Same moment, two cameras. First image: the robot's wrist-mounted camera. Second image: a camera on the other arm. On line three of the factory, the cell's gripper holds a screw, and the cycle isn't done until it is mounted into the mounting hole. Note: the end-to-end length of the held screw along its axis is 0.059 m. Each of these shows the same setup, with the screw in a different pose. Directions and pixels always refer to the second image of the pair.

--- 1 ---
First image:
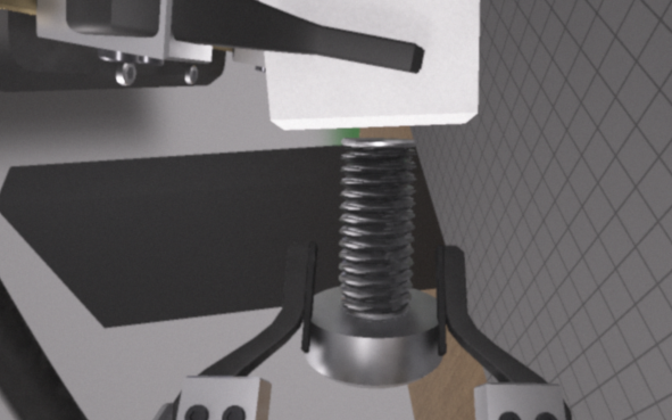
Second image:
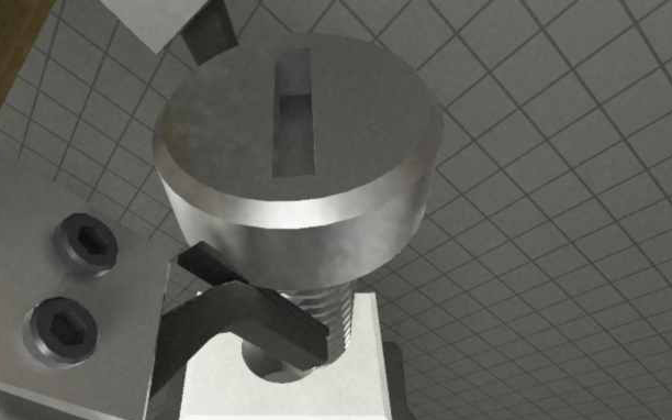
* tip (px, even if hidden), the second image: (309, 334)
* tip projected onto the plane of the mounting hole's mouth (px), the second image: (308, 347)
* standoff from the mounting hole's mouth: 5.8 mm

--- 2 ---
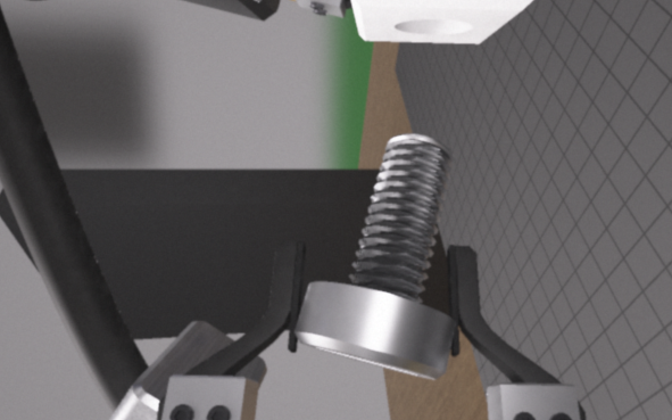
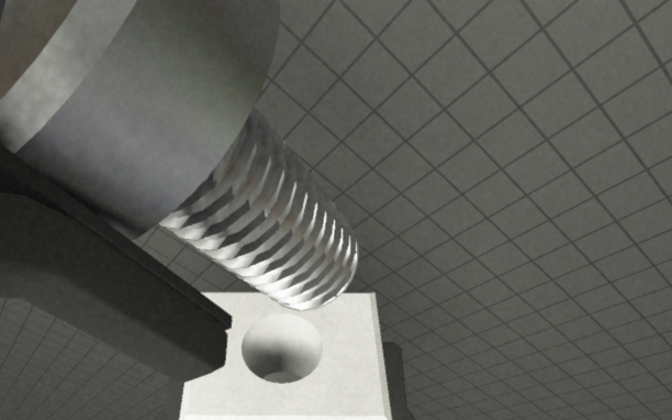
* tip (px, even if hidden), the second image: (312, 263)
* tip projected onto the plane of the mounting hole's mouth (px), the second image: (305, 352)
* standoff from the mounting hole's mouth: 32.3 mm

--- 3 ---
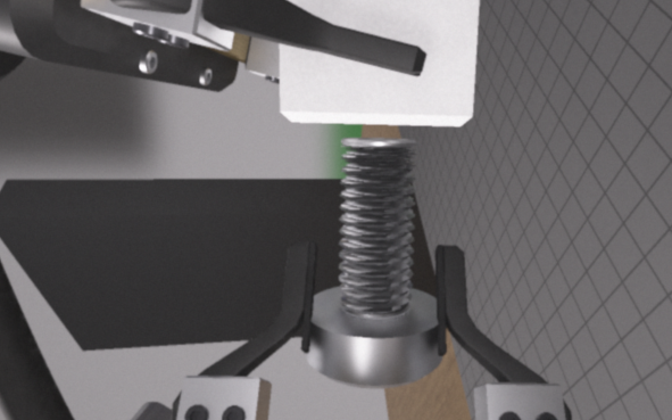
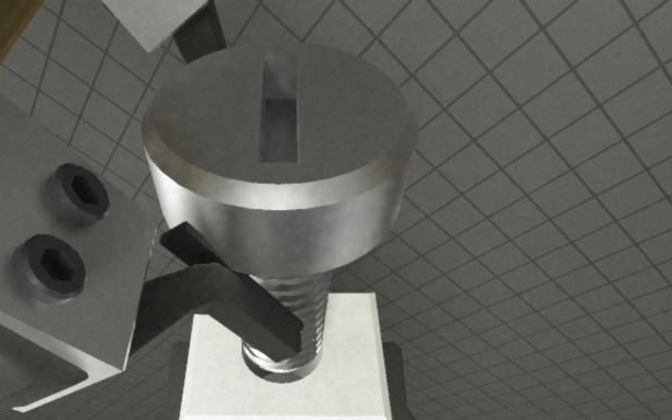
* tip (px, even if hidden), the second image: (282, 338)
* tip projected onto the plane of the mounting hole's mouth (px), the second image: (282, 346)
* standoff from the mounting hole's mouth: 3.9 mm

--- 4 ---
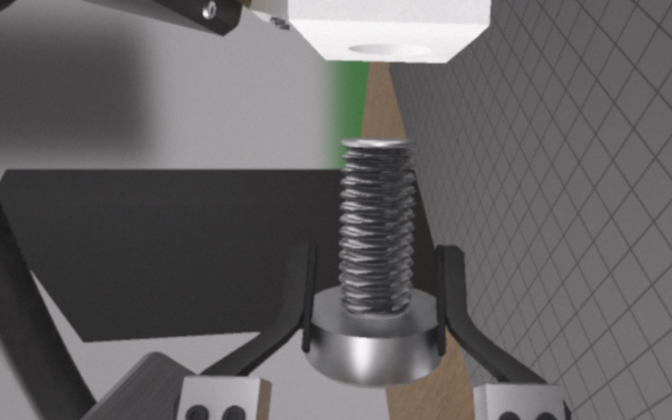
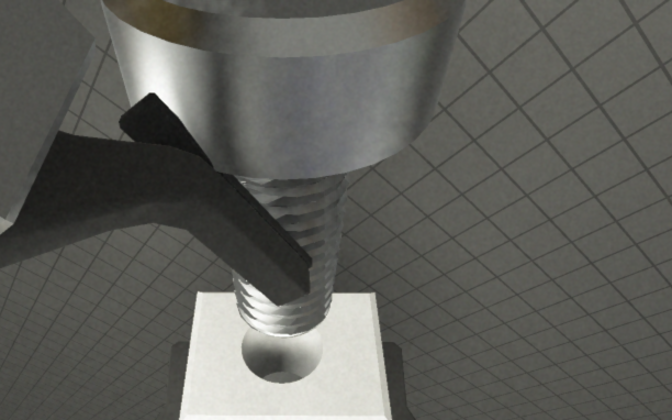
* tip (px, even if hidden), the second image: (284, 300)
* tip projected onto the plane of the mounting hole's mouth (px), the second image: (284, 353)
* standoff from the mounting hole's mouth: 21.6 mm

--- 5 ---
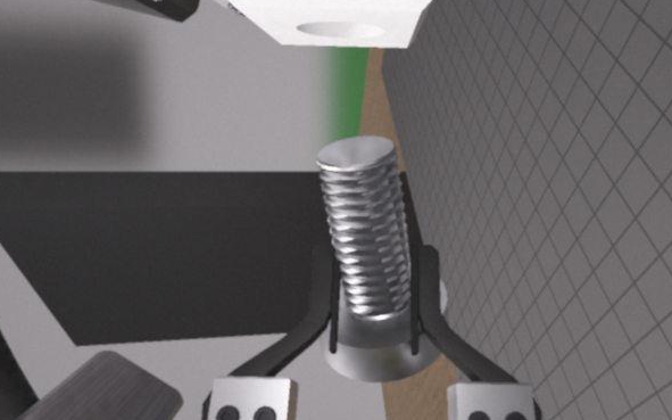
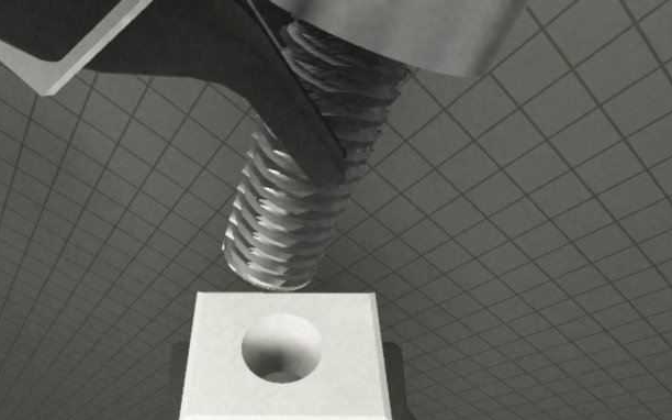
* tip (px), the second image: (269, 259)
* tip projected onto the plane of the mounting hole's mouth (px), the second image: (272, 332)
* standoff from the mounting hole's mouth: 27.3 mm

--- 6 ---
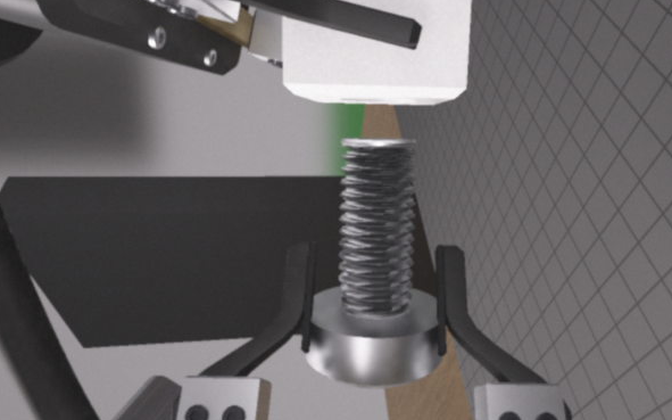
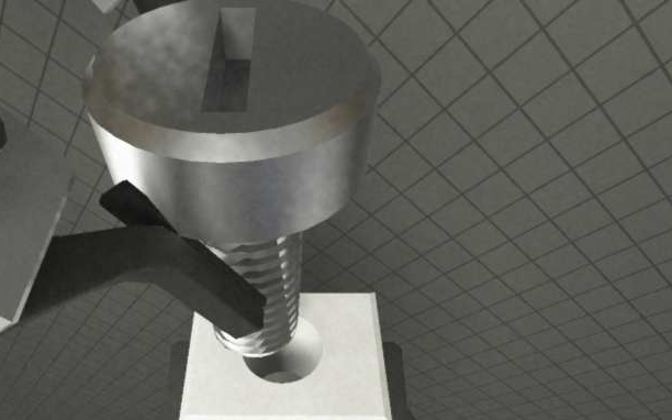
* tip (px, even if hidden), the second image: (256, 322)
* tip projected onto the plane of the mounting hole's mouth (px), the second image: (258, 344)
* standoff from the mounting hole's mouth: 9.8 mm
